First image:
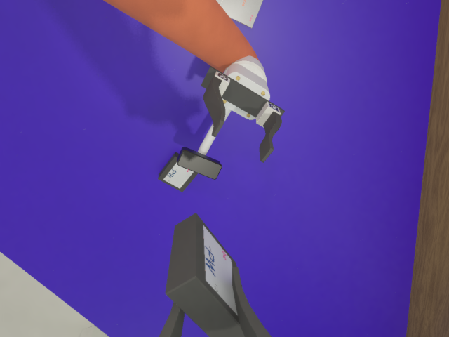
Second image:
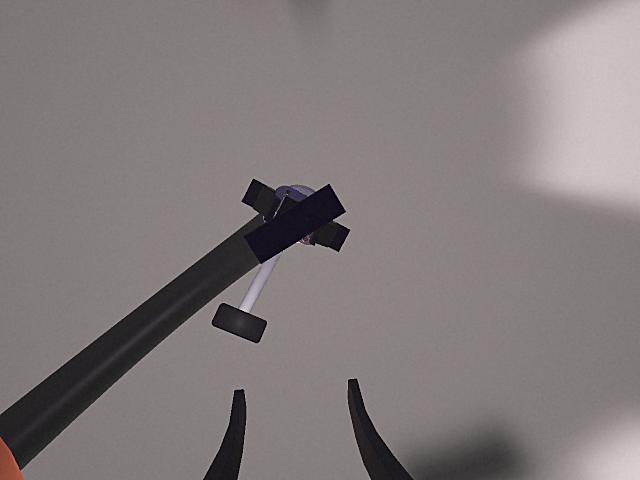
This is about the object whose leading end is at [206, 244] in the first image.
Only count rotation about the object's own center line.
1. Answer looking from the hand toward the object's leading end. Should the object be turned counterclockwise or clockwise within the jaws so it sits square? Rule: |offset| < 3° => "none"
Clockwise

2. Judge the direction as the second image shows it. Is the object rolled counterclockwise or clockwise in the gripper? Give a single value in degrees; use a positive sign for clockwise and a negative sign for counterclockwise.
31

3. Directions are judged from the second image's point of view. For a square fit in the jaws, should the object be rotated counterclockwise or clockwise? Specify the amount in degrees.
Counterclockwise, 31°

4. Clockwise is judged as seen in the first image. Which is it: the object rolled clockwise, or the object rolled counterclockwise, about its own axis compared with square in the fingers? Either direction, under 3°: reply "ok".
Counterclockwise
